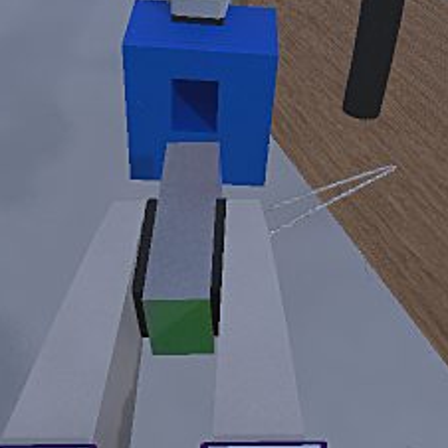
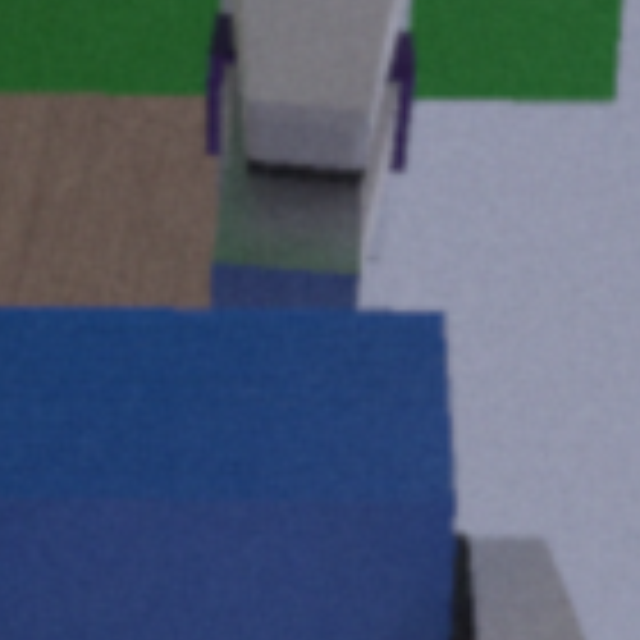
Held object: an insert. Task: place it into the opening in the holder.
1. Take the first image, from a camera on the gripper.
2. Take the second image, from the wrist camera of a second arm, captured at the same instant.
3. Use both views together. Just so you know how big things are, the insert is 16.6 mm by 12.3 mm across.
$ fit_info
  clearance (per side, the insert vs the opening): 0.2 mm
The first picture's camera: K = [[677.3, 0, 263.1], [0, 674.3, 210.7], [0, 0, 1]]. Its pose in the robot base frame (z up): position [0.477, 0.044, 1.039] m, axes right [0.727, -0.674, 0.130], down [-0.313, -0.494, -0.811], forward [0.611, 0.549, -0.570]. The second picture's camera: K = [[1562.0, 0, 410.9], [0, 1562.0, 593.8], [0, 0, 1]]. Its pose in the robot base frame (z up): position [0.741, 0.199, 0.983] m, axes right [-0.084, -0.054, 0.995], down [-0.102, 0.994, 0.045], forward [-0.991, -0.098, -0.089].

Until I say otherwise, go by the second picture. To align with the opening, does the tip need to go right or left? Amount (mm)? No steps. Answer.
Left, 0.5 mm

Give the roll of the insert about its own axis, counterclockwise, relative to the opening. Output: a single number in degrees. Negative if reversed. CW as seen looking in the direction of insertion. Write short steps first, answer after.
Across its tip, its midline runs from (210, 309) to (356, 321)
Matched to the opening, that would run from (210, 314) to (356, 316)
So it's rolled about 5° counterclockwise
So: +5

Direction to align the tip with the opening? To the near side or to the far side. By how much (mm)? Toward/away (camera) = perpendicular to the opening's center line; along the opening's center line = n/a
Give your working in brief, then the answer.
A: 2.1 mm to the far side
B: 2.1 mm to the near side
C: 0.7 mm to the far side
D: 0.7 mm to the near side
The second picture: tip at (283, 315), opening at (264, 490)
The first picture: tip at (195, 170), opening at (194, 106)
Let g be the gap along the axis, d the offset away from the second picture's camera, and s the offset to the right in the second picture
s ≈ 0.5 mm
In the second picture it looks 20.0 mm out along the axis: 0.63 g - 0.77 d = 20.0
In the first picture it looks 2.0 mm across the axis (right is positive): -0.98 d - 0.18 s = 2.0
Solving: g = 29.1 mm, d = -2.1 mm
So: A
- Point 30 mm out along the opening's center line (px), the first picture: (186, 174)
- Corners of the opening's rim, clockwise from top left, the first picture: (171, 78), (218, 81), (216, 133), (171, 130)
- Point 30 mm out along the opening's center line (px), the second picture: (278, 325)
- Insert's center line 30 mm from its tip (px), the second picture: (293, 186)
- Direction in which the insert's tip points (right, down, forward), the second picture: [0.02, 0.68, -0.73]
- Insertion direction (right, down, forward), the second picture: [0.02, 0.68, -0.73]
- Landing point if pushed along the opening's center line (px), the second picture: (271, 473)
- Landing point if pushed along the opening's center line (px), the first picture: (202, 105)
